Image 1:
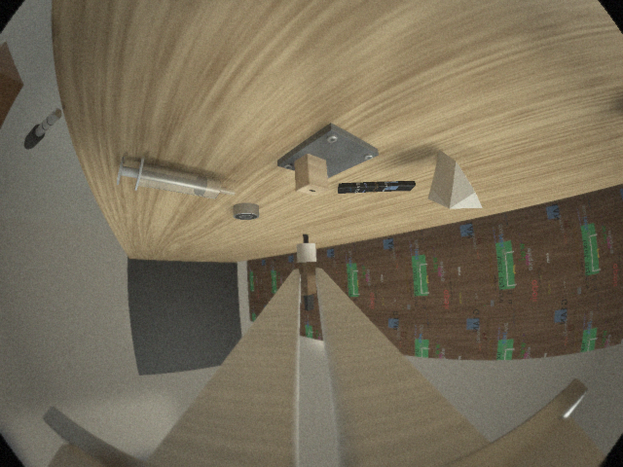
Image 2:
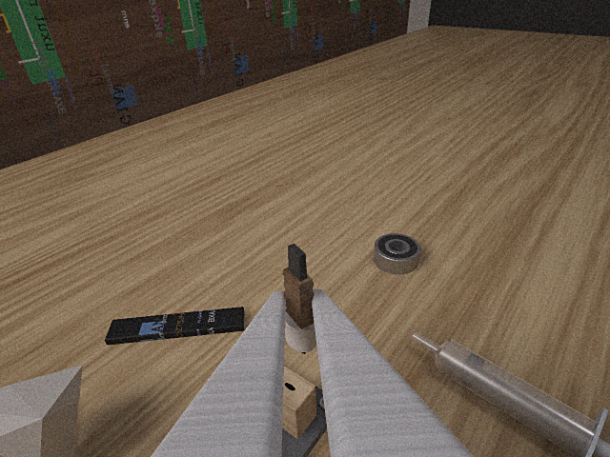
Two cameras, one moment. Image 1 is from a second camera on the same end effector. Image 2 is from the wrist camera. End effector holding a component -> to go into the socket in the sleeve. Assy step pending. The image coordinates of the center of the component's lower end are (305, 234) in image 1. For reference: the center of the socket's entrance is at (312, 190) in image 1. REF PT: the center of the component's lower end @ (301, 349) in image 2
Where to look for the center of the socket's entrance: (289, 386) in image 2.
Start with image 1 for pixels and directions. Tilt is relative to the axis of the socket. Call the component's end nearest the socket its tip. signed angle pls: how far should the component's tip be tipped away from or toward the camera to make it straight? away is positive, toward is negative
+2°

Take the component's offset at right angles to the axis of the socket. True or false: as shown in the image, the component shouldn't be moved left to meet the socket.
True

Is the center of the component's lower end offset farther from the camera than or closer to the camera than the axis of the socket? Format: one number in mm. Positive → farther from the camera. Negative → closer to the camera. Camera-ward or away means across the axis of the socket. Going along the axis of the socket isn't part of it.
-4.5

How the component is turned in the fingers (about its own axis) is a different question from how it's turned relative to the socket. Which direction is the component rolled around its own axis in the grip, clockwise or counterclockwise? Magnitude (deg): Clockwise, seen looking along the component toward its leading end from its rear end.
counterclockwise, 30°

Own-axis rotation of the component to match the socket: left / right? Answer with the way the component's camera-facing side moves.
left

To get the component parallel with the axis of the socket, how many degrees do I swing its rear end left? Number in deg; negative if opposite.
0

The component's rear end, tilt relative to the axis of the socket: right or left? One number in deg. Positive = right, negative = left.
0
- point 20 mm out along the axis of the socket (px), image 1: (314, 220)
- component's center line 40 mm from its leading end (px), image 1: (309, 300)
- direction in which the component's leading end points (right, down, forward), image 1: [-0.05, -0.99, 0.13]
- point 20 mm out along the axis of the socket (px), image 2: (287, 356)
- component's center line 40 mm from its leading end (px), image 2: (297, 264)
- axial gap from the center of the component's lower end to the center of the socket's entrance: 29.6 mm
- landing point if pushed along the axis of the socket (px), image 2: (304, 395)
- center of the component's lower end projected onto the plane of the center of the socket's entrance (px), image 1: (303, 188)
